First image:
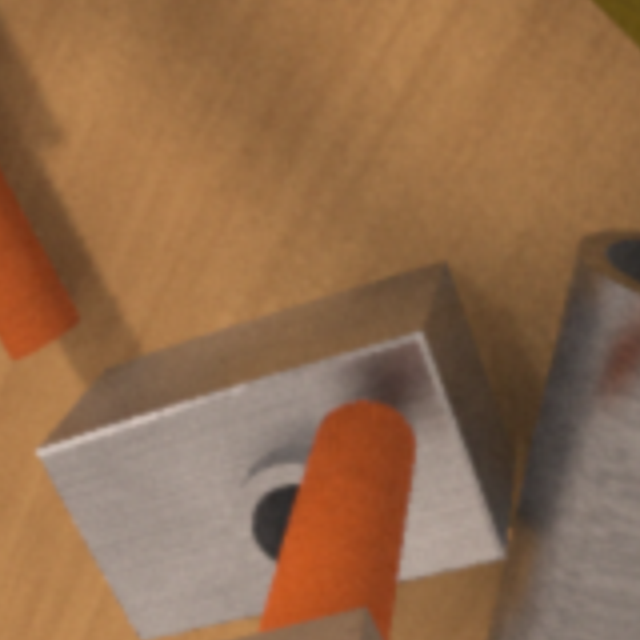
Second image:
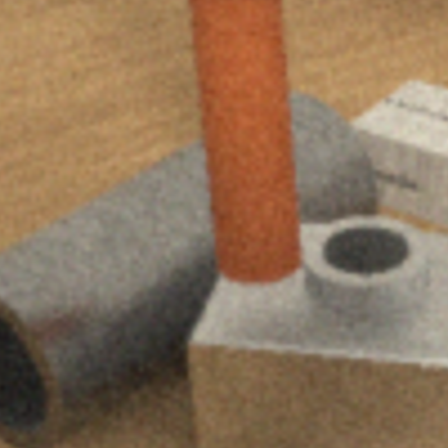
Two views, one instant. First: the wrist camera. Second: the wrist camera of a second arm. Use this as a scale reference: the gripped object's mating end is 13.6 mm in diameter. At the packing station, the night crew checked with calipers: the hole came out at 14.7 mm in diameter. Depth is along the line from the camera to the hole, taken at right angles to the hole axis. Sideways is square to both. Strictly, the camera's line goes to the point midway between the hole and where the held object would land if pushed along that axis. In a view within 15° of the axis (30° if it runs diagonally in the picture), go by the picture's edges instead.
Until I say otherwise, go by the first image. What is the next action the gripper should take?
Swing the gripped object's tail end 3.5 degrees left, pivoting on its tip. Shift the gripped object 4.3 mm left and 18.2 mm away from the camera. Then guide it straight in.
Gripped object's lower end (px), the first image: [365, 446]
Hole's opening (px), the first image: [301, 529]
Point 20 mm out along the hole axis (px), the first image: [269, 611]
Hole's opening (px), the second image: [366, 250]
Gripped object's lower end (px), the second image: [260, 263]
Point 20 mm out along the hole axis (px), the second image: [362, 143]
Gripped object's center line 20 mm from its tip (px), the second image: [249, 150]
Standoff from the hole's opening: 3.2 mm
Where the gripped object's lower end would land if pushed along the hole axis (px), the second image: [261, 280]
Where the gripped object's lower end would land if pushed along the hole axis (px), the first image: [369, 435]
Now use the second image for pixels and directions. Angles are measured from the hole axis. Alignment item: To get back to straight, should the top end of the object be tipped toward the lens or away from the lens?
The top end should be tipped 3.5° toward the lens.
